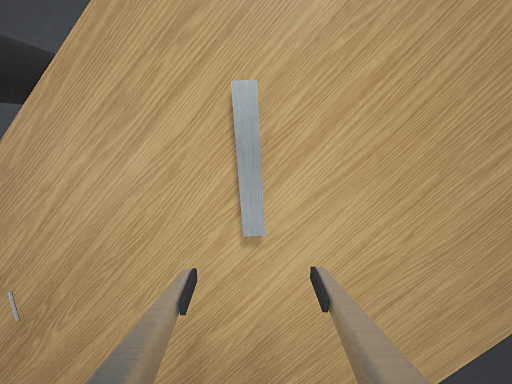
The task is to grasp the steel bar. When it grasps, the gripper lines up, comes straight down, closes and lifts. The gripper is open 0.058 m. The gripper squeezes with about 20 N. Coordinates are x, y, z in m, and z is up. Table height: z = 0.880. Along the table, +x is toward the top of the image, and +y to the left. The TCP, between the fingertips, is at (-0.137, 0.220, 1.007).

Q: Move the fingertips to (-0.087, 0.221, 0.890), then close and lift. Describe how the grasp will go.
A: It's held firmly, and lifts cleanly.

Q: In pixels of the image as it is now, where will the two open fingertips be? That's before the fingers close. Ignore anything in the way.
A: (219, 151) and (282, 151)

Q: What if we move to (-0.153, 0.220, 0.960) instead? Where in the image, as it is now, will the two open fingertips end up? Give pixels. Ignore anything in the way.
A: (212, 254) and (293, 253)

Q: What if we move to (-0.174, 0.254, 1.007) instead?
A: (138, 333) and (243, 331)
